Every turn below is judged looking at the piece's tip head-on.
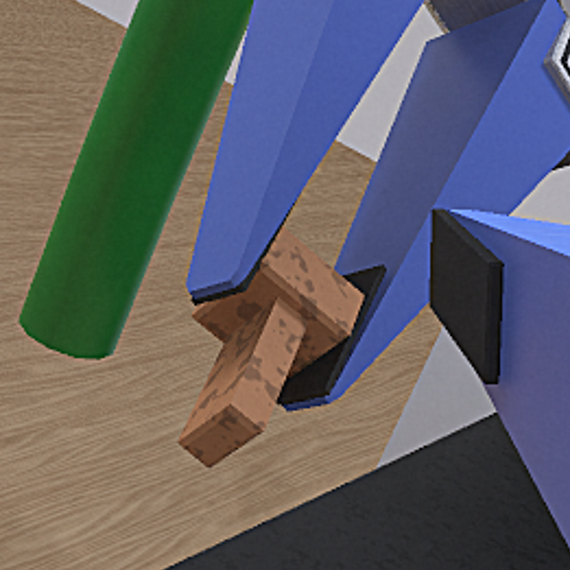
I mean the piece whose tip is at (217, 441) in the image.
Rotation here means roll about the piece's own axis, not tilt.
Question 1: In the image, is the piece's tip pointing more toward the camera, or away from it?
Toward
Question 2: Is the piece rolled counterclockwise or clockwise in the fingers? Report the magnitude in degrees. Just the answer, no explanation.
16° counterclockwise
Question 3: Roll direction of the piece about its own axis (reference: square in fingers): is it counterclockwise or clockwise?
Counterclockwise
